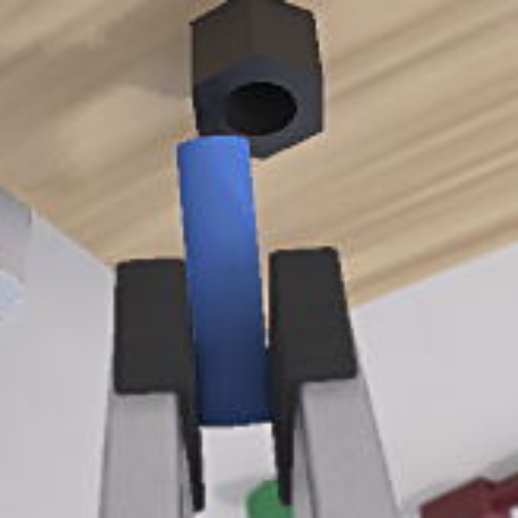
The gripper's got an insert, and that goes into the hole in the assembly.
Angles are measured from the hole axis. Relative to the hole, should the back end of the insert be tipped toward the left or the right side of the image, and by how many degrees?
Toward the left side, 2 degrees
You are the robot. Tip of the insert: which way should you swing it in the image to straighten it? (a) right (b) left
a
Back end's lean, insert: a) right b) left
a
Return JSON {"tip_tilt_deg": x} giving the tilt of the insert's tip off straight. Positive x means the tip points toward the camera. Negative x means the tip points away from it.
{"tip_tilt_deg": 31}
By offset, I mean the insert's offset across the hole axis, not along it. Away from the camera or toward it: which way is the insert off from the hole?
away
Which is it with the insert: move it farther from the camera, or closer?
Move it closer to the camera, 2 mm.
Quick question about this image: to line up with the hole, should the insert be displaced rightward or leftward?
It should be displaced rightward.
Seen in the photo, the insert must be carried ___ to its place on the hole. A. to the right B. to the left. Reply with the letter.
A
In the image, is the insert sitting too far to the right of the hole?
No
